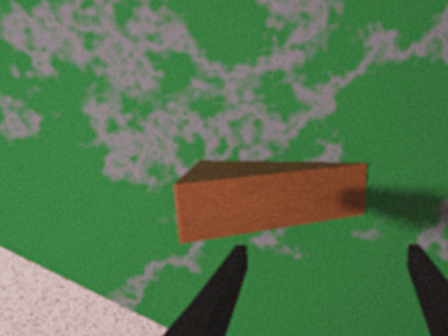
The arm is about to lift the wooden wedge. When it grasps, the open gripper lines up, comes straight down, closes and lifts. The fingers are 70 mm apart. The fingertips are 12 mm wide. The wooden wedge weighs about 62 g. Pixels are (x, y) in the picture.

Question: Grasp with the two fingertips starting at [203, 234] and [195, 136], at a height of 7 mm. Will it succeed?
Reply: Yes.
